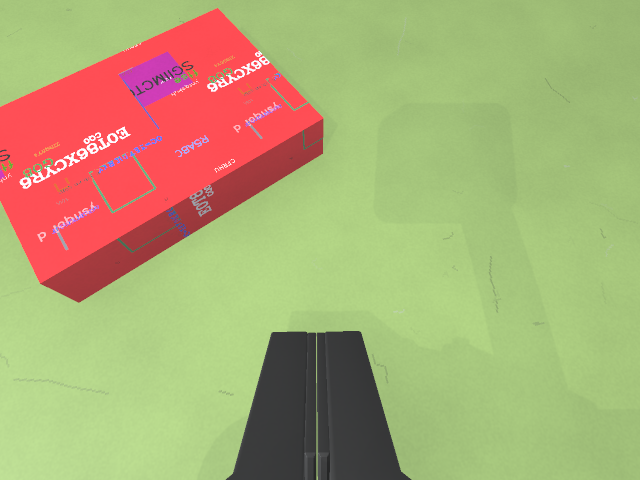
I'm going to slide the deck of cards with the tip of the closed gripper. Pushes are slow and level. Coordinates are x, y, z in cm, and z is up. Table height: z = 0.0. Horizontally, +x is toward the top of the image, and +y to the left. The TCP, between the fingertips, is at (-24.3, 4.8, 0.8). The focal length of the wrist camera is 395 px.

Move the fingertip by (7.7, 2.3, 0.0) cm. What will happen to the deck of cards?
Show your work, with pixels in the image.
The push goes from (316, 358) to (249, 118).
In the image, it goes mostly up.
The center of mass is at (155, 139).
The push's line passes right of the center of mass.
Pushing up, right of the center of mass, turns it counterclockwise.
Answer: It slides, and turns counterclockwise by about 30° (seen from above).
